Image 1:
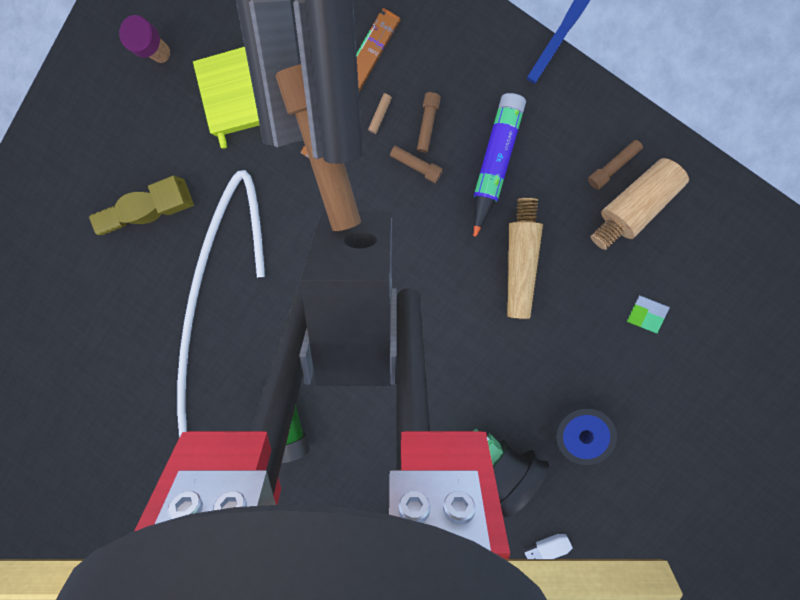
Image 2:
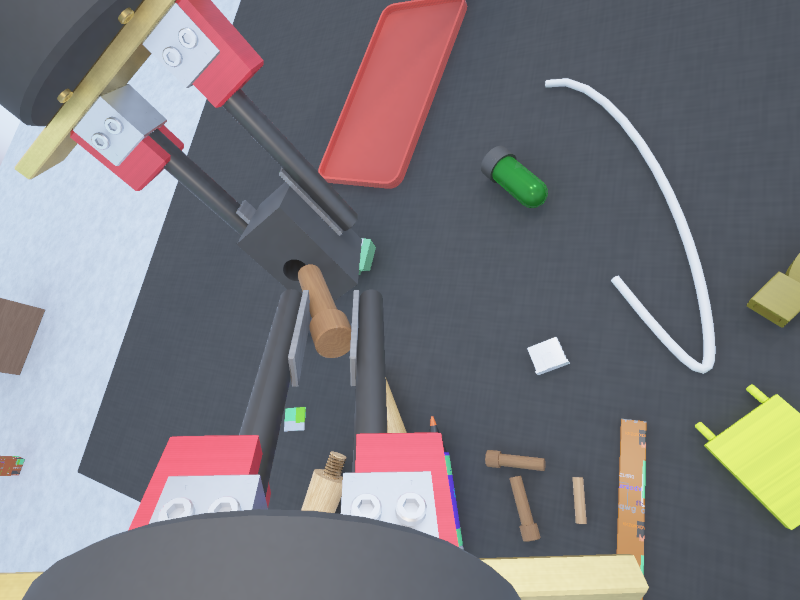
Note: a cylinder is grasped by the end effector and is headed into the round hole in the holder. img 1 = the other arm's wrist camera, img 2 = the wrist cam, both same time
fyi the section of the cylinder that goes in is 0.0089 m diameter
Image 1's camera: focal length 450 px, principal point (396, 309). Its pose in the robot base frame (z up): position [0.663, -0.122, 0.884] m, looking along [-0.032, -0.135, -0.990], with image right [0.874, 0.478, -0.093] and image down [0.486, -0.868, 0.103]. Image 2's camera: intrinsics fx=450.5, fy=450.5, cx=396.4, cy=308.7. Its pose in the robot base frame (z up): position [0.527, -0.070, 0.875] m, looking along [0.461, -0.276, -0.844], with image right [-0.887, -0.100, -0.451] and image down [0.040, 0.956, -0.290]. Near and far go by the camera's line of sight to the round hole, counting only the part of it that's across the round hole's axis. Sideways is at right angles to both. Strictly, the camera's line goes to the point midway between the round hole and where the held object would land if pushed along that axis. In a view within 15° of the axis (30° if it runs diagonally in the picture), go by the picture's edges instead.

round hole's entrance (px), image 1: (360, 240)
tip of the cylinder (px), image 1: (346, 225)
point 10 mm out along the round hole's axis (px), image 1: (358, 208)
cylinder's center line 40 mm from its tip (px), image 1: (301, 78)
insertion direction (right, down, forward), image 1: [0.00, 0.80, 0.60]
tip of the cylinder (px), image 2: (309, 274)
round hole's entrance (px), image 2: (295, 270)
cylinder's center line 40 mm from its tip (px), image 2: (333, 337)
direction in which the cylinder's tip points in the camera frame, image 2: [-0.34, -0.55, 0.77]
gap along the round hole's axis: 2.9 mm
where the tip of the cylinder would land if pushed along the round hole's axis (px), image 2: (310, 271)
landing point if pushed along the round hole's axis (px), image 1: (347, 234)
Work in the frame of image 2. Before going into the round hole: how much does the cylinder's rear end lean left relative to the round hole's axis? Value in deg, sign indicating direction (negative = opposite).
-17
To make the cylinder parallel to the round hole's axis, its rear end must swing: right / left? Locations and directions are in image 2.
left
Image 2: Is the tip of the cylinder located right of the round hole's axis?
yes
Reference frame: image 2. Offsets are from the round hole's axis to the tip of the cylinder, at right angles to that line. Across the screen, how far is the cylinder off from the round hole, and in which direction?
5.4 mm to the right
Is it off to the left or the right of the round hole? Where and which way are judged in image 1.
left
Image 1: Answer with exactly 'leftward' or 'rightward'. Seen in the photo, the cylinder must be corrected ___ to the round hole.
rightward
